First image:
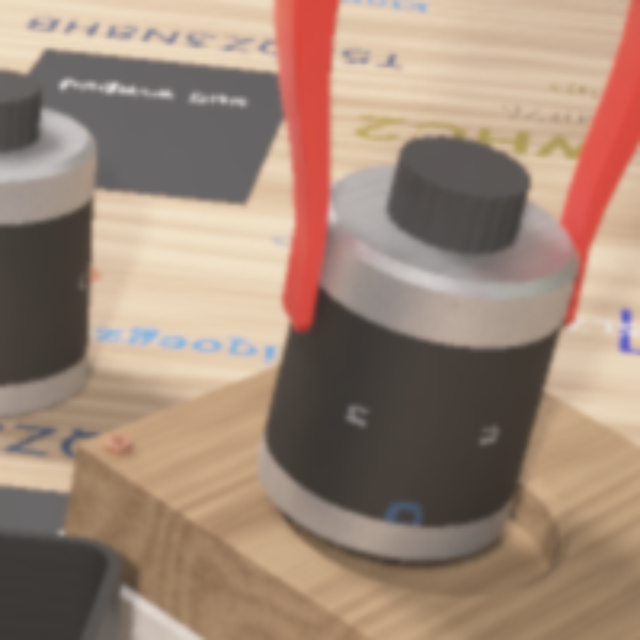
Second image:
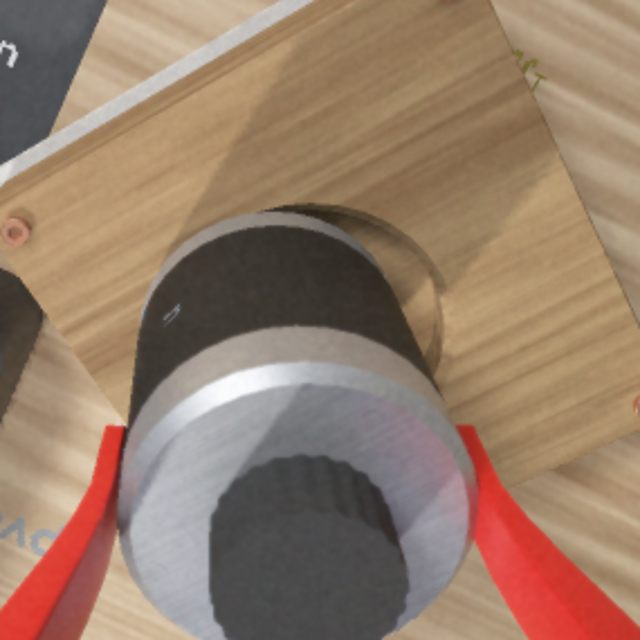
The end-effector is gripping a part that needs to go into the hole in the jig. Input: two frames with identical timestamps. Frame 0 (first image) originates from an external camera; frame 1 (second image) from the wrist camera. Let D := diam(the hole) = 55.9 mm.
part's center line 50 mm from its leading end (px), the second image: [292, 482]
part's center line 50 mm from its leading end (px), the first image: [438, 273]
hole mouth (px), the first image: [423, 507]
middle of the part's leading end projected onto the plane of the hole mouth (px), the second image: [268, 326]
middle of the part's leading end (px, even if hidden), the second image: [268, 329]
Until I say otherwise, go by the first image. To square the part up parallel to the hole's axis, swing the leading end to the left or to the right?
right
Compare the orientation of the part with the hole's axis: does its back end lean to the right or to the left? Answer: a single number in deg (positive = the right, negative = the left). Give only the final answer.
2
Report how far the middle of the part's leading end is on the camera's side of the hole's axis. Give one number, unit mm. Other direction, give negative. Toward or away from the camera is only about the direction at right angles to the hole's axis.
0
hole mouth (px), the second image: [307, 344]
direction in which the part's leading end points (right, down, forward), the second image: [-0.04, -0.38, 0.92]
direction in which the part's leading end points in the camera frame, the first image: [-0.24, 0.87, 0.43]
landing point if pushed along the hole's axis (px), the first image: [380, 498]
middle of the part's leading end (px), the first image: [381, 493]
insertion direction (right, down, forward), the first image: [-0.20, 0.87, 0.44]
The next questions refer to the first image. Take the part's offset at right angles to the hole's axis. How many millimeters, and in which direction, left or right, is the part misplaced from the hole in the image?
9 mm, left
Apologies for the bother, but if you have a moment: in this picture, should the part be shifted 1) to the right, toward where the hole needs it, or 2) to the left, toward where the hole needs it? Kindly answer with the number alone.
1
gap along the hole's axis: 1 mm
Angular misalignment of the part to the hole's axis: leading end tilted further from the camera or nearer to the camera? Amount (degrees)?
nearer, 1°
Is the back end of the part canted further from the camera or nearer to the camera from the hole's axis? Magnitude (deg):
further, 1°
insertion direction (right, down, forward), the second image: [0.00, -0.38, 0.93]
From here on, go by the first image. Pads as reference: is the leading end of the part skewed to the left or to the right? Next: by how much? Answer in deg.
left, 2°
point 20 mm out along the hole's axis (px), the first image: [443, 422]
